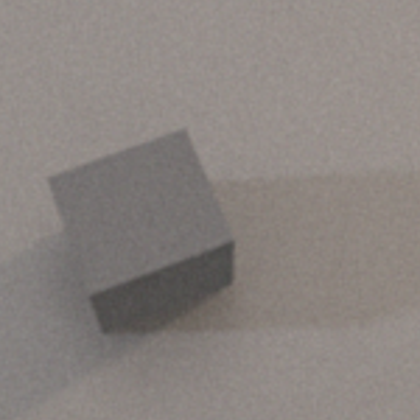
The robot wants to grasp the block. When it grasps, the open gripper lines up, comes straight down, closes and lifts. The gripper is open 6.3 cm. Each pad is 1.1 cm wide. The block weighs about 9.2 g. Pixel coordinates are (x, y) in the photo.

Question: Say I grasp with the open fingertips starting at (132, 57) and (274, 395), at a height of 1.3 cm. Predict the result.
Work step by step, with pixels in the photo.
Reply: Way in: clear.
The fingers overlap it by 0.8 cm from their tips.
Width at the pads: 1.9 cm
Once gripped, the pads press on it head-on.
Weight: about 9.2 g
Center of mass: (143, 233), 0.9 cm horizontally from the middle of where it's gripped
The pads can hold that.
Answer: It's held firmly, and lifts cleanly.
